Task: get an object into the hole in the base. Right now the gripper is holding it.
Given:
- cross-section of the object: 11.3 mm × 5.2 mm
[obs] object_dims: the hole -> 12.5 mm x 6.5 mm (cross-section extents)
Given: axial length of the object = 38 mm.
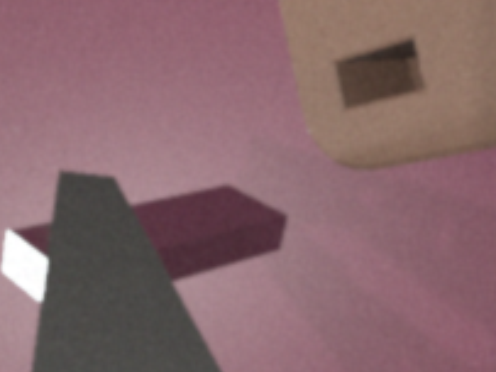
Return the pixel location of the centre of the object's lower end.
(253, 216)
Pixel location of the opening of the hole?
(376, 75)
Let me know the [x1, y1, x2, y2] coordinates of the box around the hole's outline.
[333, 38, 423, 109]
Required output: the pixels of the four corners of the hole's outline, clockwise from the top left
(333, 62), (412, 38), (423, 88), (342, 109)
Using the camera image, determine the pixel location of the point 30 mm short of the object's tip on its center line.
(87, 258)
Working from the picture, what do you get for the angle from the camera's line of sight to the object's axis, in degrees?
43°
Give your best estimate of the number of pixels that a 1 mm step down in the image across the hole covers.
7.6
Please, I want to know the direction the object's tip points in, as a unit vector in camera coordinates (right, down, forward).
[0.75, -0.10, 0.65]
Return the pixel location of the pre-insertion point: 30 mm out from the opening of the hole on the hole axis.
(218, 85)
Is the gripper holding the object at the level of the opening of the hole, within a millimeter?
no
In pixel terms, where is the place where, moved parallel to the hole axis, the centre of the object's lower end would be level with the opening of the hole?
(285, 209)
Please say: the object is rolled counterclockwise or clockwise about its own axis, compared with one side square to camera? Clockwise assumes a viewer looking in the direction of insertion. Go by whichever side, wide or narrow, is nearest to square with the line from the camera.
clockwise
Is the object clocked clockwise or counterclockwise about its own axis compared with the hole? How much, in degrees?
clockwise, 31°
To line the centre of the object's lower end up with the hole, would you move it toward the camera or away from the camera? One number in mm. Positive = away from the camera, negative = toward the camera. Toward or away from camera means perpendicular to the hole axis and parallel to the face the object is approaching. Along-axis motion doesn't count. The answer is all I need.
-19
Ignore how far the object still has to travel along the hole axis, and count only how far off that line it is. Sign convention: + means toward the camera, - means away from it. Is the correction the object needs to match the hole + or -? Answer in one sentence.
The correction is +.
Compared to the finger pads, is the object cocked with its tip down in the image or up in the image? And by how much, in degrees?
0°
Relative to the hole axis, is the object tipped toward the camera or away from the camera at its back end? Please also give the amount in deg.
0°
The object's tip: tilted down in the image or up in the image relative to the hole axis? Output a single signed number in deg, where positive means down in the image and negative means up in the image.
-1
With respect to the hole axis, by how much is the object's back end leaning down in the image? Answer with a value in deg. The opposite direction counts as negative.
1
